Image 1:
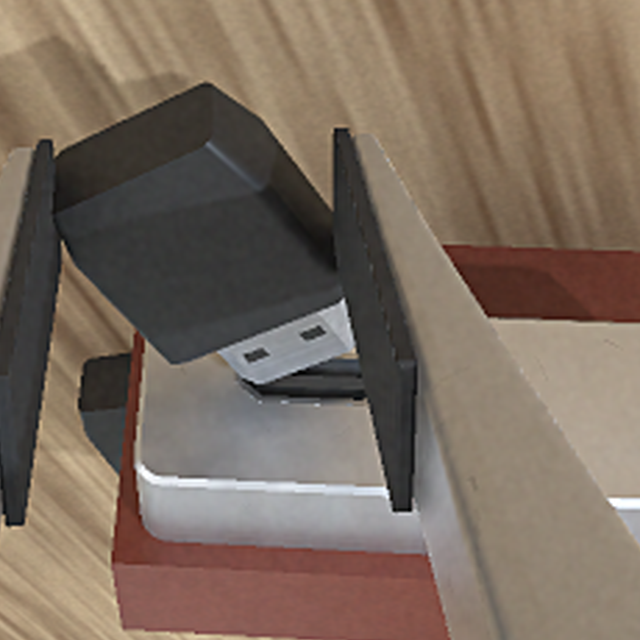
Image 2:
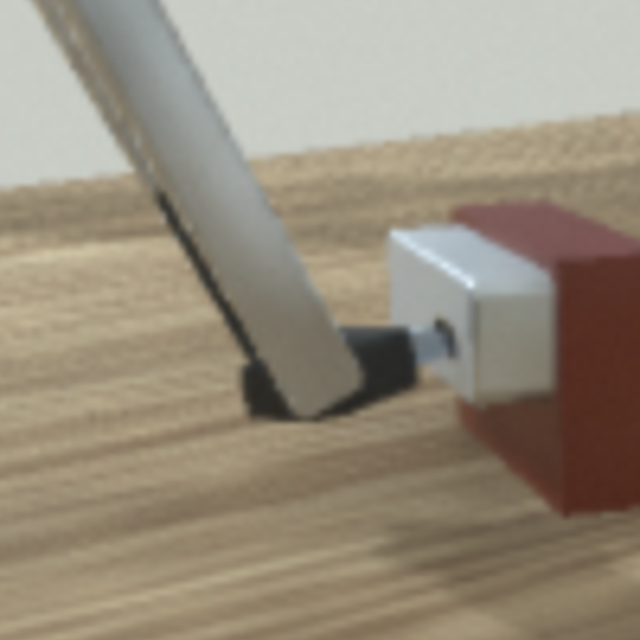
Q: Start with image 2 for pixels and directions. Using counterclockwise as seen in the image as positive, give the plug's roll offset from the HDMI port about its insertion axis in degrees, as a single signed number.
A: 5

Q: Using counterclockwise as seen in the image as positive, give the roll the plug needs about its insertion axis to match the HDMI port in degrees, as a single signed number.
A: -5

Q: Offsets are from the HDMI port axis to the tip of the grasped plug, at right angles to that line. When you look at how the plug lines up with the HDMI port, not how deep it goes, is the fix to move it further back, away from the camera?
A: Yes

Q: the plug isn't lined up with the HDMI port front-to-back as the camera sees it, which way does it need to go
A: back, away from the camera

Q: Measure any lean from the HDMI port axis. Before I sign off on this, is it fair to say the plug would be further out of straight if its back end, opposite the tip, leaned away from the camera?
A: No

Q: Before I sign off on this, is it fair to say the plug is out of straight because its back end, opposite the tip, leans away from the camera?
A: No

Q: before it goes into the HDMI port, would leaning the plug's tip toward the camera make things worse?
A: no

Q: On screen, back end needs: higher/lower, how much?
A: Higher, 12°

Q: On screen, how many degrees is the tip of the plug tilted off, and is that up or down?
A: 12°, up

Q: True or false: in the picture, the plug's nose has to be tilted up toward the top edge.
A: False
